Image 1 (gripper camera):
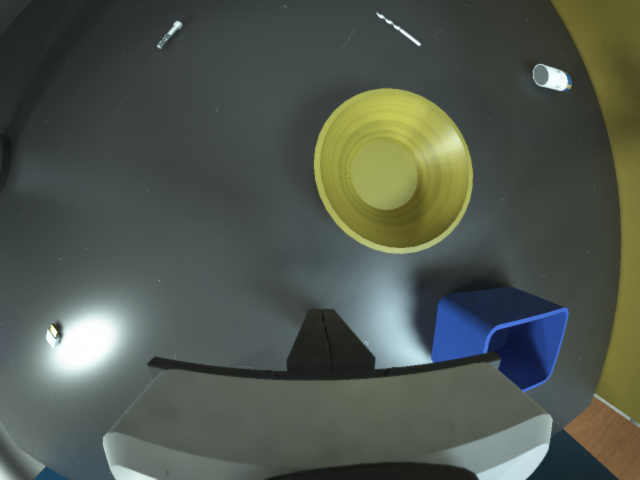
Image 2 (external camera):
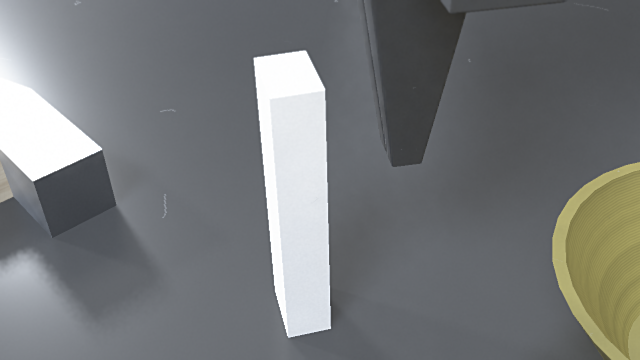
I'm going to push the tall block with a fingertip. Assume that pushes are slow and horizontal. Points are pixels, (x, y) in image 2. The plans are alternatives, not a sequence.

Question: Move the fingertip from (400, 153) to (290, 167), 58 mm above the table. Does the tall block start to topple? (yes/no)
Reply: yes

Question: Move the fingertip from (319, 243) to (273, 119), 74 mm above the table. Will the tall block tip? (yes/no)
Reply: yes
